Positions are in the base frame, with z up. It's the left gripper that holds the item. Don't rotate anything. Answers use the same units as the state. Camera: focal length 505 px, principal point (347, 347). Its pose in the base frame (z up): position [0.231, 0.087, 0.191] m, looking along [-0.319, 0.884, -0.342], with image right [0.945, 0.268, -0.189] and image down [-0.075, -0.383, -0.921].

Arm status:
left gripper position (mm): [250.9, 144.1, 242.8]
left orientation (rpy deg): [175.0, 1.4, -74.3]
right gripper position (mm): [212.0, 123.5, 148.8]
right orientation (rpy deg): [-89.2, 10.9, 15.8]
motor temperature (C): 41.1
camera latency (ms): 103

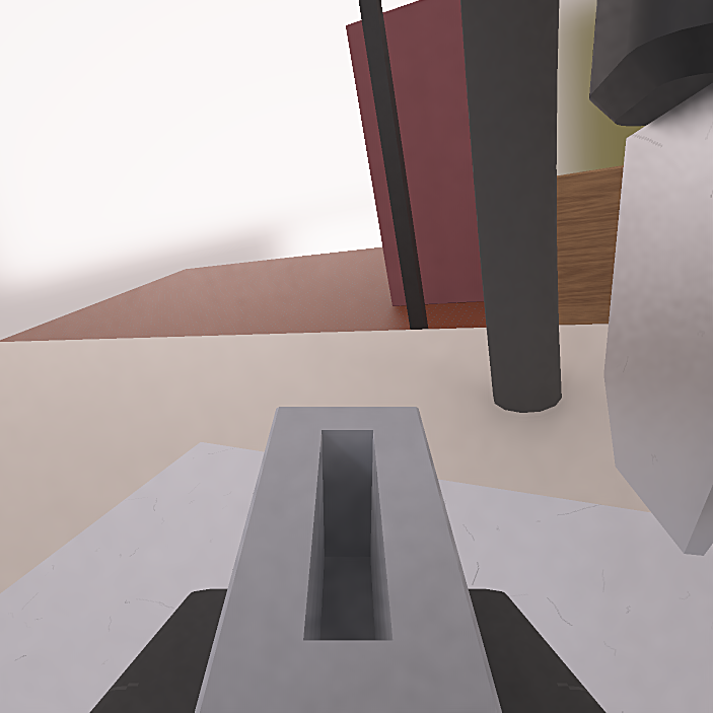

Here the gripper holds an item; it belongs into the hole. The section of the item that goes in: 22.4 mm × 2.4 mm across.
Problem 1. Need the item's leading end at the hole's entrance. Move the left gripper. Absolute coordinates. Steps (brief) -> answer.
Now at [250.9, 144.1, 242.8]
Move by [-24.4, -4.1, 2.3]
x: 250.9 - 24.4 = 226.5
y: 144.1 - 4.1 = 140.0
z: 242.8 + 2.3 = 245.1
=> [226.5, 140.0, 245.1]
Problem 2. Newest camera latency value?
103 ms
